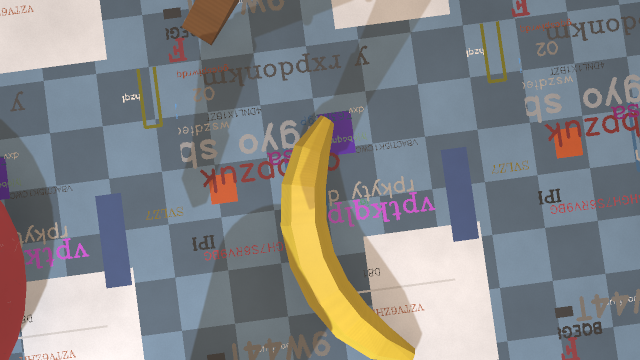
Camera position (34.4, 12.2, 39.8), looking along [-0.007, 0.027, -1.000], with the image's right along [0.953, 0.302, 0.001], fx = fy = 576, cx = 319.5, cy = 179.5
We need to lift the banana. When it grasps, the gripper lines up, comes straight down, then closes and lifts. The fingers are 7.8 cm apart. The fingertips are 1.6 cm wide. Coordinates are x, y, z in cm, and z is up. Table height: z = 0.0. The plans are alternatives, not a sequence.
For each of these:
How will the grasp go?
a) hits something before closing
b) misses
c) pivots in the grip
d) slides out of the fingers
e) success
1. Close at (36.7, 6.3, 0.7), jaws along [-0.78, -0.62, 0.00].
e
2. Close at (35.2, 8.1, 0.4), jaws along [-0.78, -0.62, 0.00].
e
